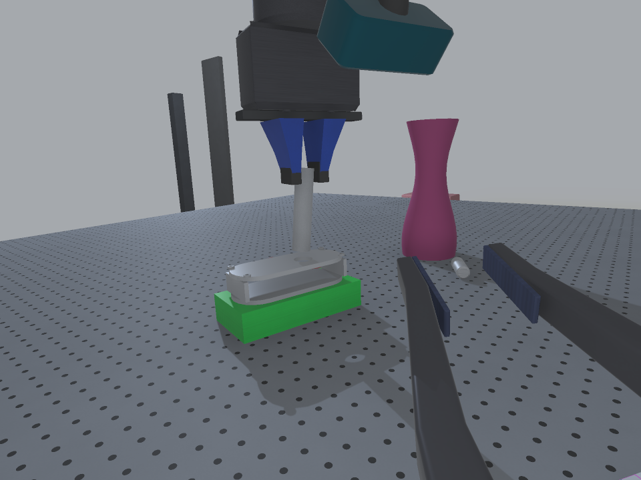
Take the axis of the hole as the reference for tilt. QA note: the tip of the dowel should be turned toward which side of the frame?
Right

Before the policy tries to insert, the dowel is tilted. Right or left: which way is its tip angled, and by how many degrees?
Left, 5 degrees

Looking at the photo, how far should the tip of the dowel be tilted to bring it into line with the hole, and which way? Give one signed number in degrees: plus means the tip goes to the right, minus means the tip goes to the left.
5°

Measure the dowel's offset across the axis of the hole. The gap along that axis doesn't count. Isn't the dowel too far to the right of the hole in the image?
No
